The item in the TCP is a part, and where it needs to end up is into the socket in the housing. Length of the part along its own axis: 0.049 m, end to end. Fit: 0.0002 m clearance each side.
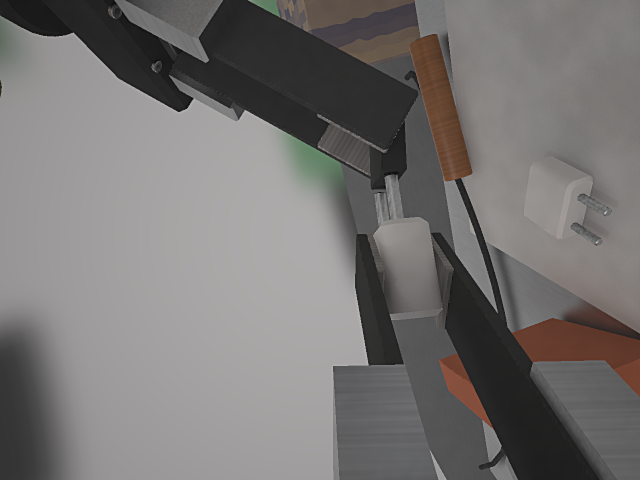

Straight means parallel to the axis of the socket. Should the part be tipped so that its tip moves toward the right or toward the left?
Its tip should move toward the right.
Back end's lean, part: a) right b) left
a
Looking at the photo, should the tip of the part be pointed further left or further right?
It should be pointed further right.
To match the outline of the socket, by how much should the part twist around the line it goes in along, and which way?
Anticlockwise, 3°.
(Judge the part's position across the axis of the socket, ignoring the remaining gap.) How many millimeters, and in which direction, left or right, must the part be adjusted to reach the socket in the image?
0.9 mm, right
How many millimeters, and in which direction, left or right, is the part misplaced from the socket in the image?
0.9 mm, left
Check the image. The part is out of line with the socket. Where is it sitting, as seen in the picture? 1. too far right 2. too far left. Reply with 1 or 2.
2
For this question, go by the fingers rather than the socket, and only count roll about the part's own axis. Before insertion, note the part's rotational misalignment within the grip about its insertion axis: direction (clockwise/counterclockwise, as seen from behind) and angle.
Clockwise, 3°
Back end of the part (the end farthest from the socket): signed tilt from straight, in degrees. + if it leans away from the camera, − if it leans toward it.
-4°
